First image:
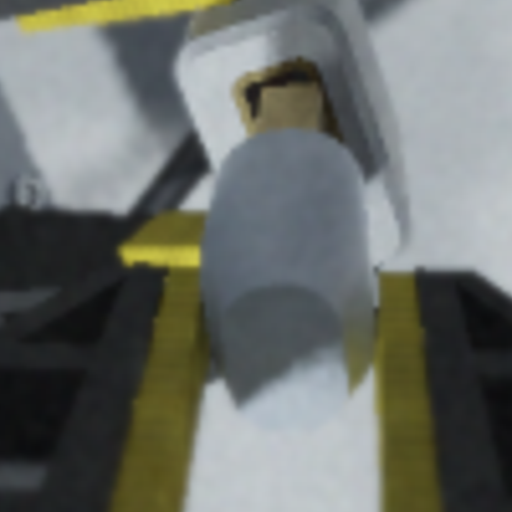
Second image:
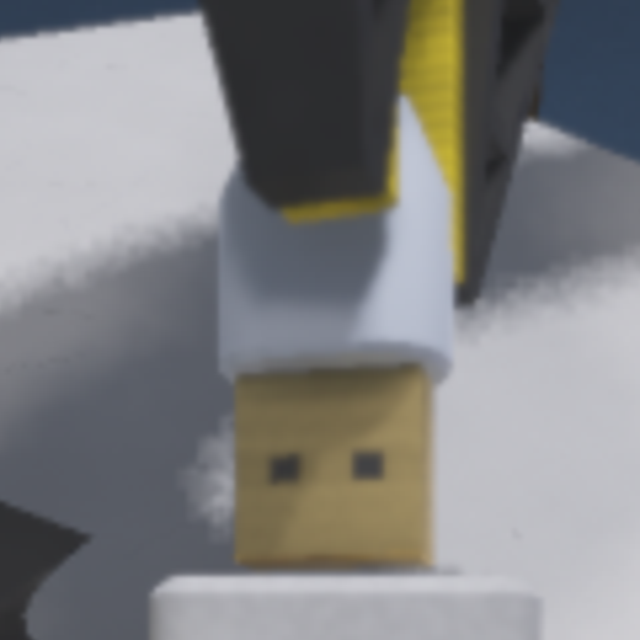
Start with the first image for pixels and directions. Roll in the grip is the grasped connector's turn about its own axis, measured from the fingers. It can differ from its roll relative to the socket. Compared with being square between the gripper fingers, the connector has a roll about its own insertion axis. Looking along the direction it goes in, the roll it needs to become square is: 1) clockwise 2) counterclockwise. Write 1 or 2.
1

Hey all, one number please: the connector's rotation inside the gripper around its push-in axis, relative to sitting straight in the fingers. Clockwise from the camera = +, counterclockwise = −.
-7°

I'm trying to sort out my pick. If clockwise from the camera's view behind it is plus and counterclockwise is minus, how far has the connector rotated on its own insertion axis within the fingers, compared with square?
-7°

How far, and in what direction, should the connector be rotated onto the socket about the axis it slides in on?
12 degrees counterclockwise

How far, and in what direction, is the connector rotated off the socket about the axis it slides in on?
12 degrees clockwise
